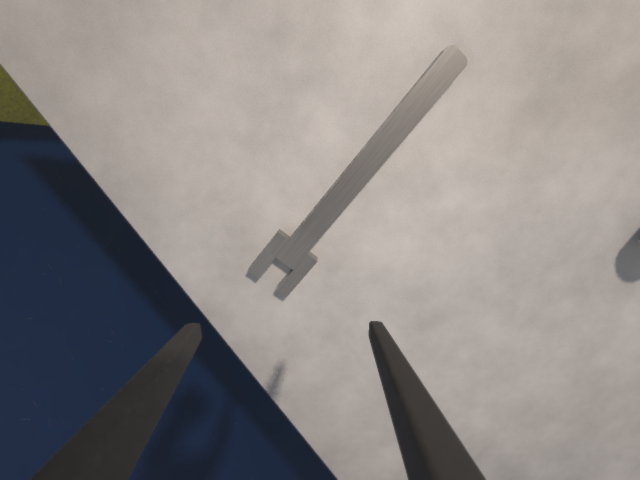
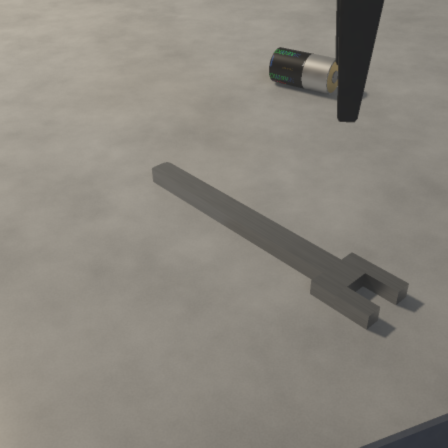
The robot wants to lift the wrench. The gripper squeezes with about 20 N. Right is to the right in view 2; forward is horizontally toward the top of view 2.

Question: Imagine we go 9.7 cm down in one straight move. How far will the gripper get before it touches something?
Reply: All the way
